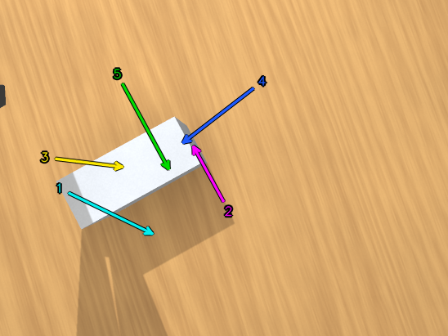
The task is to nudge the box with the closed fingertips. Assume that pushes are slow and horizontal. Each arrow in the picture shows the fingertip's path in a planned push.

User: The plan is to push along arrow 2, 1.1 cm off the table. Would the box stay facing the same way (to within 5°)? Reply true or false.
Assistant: false
